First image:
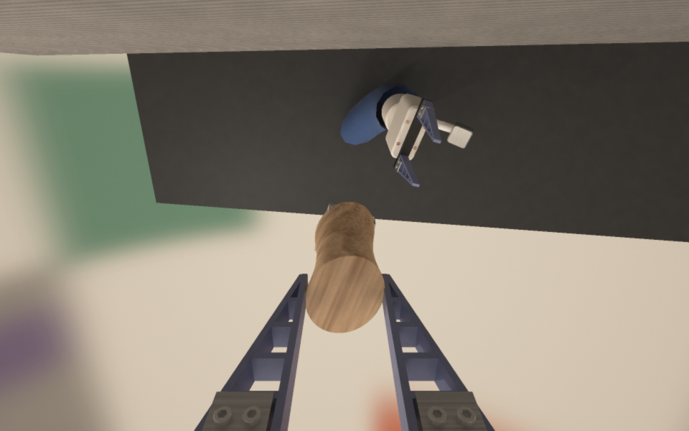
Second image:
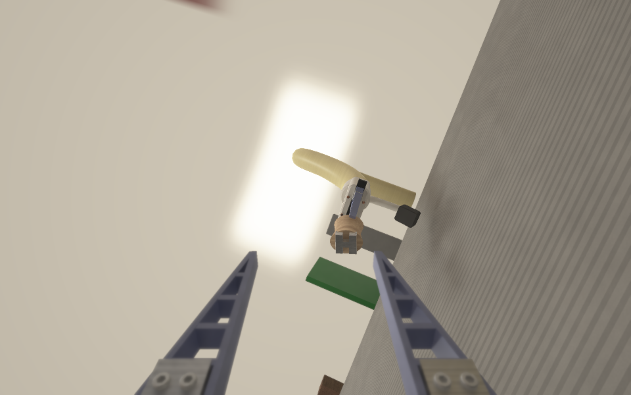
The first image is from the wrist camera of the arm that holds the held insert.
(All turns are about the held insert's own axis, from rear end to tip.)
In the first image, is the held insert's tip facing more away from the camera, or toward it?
away
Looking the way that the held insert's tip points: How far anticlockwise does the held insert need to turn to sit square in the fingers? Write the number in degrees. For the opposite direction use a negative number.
19
